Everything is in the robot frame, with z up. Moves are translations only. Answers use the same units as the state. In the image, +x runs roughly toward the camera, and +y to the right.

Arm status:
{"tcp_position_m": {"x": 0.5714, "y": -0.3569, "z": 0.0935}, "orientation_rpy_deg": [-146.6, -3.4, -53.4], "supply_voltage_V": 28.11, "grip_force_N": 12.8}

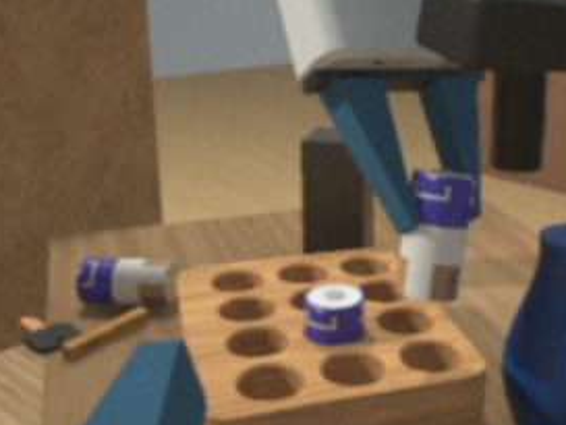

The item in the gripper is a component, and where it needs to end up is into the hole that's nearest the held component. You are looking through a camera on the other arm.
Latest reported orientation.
[-146.6, -3.4, -53.4]
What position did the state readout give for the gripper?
{"x": 0.5714, "y": -0.3569, "z": 0.0935}
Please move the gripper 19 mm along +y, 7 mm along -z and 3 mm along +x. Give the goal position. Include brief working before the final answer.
Now at {"x": 0.5714, "y": -0.3569, "z": 0.0935}
Move by {"x": 0.0030, "y": 0.0190, "z": -0.0070}
x: 0.5714 + 0.0030 = 0.5744
y: -0.3569 + 0.0190 = -0.3379
z: 0.0935 - 0.0070 = 0.0865
Answer: {"x": 0.5744, "y": -0.3379, "z": 0.0865}
